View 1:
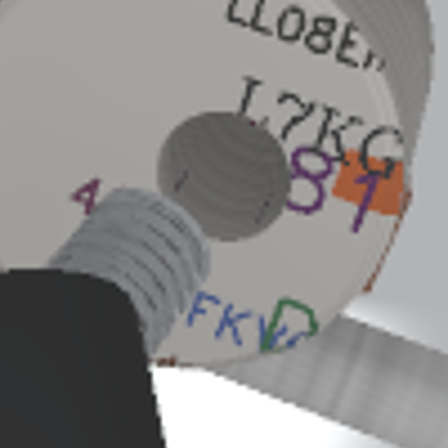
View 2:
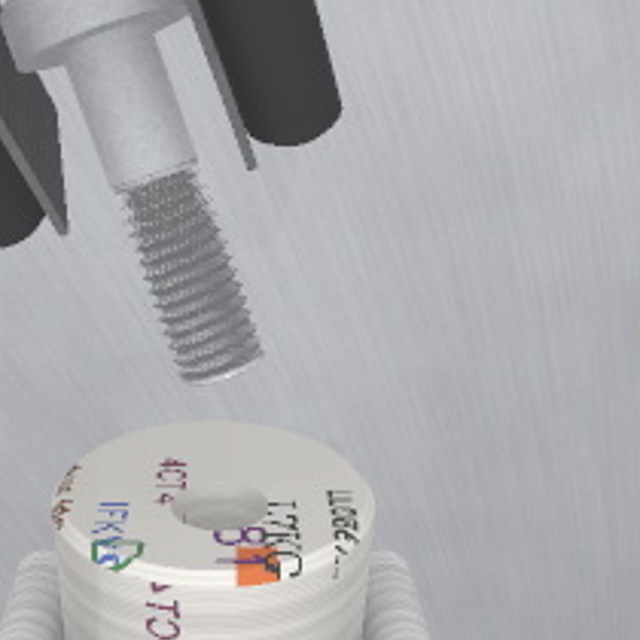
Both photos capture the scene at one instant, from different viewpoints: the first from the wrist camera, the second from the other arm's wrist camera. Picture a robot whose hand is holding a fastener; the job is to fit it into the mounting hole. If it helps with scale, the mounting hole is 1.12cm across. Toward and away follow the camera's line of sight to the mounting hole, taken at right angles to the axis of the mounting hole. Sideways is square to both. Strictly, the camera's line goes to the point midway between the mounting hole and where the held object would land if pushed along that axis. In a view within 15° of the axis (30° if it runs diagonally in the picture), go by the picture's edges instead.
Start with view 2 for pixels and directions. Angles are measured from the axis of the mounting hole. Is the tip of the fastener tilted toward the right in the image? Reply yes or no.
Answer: yes
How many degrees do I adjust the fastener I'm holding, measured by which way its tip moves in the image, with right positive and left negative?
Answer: -19°
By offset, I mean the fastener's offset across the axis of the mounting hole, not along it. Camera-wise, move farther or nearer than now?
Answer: Nearer
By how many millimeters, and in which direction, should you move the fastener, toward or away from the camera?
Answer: 2.1 mm toward the camera
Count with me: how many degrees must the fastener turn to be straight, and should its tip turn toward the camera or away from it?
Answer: 9 degrees, away from the camera.
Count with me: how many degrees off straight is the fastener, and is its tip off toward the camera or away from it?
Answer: 9 degrees, toward the camera.
